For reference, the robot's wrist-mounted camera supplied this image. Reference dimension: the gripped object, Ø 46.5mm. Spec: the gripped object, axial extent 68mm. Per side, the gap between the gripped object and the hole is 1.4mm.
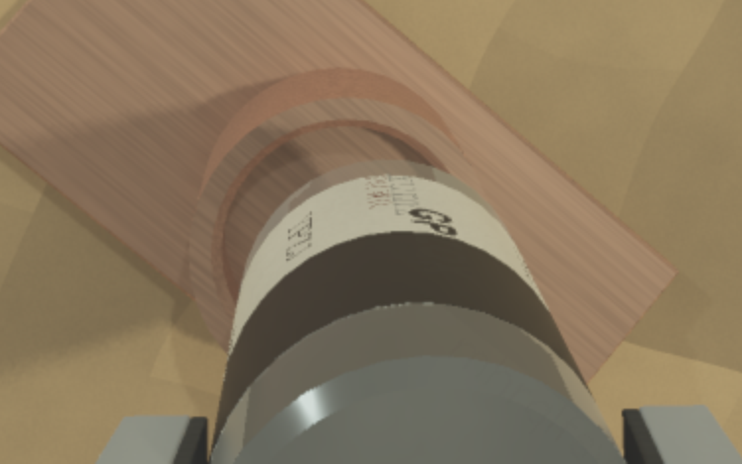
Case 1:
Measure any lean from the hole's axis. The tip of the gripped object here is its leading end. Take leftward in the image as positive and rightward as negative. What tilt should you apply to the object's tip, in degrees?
2°
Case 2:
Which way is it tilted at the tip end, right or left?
right
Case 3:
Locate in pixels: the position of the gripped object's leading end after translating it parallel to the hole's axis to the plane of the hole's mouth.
(363, 209)
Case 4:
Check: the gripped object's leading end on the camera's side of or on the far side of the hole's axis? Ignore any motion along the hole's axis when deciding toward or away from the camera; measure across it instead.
camera's side
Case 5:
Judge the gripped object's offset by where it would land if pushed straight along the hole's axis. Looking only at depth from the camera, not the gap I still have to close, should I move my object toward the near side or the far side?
Toward the far side.
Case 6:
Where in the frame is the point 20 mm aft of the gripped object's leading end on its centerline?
(391, 357)
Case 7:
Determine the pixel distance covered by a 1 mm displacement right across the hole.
4.9
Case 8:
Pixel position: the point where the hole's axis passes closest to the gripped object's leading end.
(357, 346)
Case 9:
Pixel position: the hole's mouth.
(343, 249)
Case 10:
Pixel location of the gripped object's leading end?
(382, 296)
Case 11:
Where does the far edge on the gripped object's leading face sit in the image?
(405, 421)
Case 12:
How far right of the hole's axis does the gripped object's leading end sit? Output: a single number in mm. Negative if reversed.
5.5
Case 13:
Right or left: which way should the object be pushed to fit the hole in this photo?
It should be pushed to the left.
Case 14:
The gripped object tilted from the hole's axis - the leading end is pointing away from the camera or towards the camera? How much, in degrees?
1° away
